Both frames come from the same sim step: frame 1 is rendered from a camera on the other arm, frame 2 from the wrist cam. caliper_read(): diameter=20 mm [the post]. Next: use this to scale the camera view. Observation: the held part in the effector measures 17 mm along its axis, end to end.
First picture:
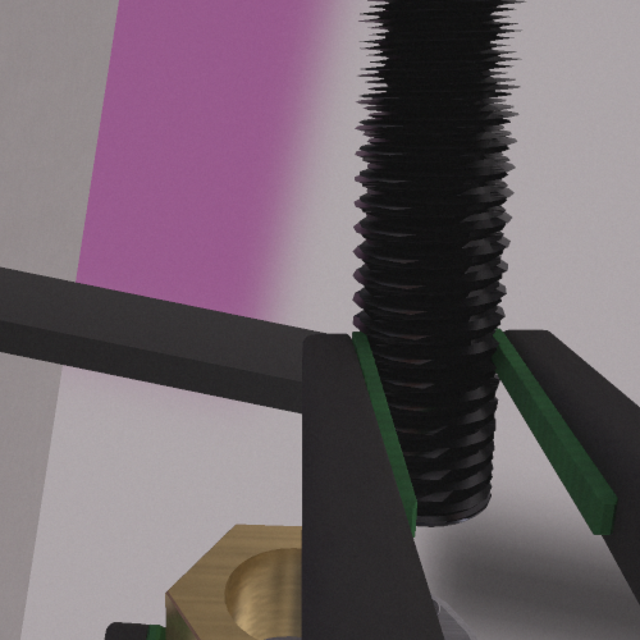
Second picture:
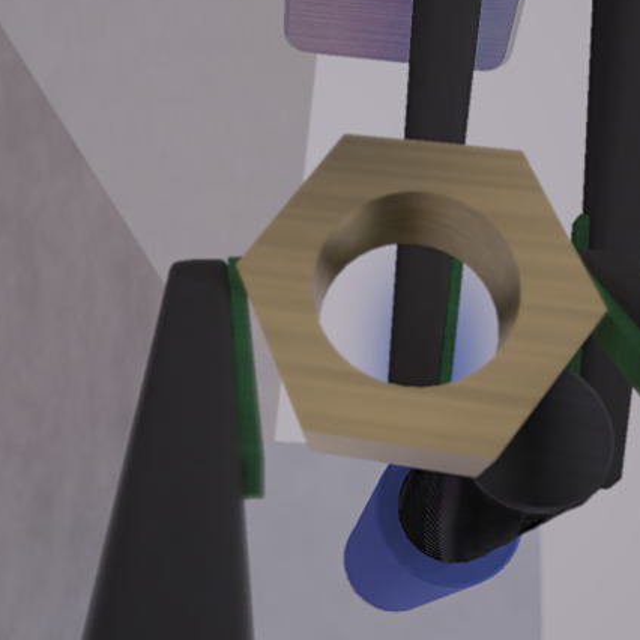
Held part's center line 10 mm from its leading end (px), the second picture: (411, 304)

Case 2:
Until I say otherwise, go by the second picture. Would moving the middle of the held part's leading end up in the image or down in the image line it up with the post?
Down

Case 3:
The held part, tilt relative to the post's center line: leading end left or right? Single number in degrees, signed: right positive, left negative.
4.2

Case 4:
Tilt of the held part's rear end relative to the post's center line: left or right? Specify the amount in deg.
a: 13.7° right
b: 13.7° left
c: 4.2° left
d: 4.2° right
c
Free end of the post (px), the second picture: (535, 432)

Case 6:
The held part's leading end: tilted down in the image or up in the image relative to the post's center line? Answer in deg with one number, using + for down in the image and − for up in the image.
-3.8

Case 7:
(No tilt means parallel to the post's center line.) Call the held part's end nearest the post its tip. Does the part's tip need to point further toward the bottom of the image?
Yes
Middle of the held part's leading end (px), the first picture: (298, 595)
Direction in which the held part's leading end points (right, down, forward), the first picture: [0.04, -0.92, -0.38]
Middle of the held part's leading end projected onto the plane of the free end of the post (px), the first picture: (297, 521)
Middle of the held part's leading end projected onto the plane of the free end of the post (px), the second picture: (397, 355)
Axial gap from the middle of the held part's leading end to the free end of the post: 12 mm
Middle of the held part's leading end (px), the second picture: (407, 327)
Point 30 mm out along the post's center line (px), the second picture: (609, 366)
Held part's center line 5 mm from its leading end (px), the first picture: (296, 623)
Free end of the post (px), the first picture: (420, 492)
